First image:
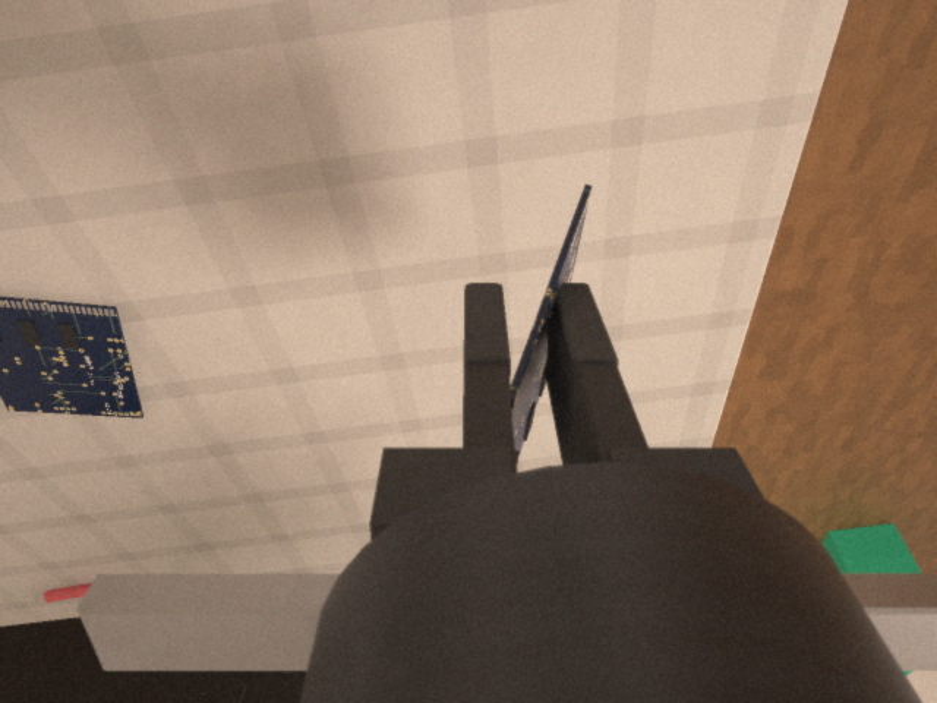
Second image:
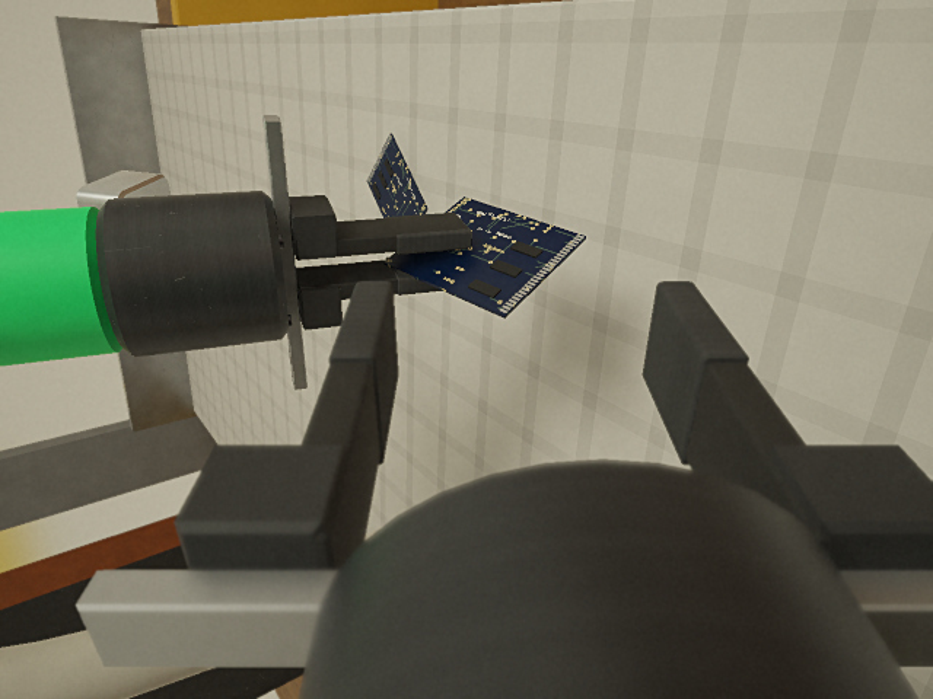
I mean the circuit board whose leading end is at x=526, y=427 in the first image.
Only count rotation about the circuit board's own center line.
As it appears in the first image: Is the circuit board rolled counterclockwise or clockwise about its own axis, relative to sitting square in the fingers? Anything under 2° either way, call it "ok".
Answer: Clockwise

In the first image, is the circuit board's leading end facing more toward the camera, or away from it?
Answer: Away

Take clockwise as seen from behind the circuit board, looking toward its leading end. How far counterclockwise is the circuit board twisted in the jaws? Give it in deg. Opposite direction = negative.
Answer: -20

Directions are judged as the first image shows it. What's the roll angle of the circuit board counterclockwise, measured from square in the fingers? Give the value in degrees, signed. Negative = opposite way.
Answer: -20
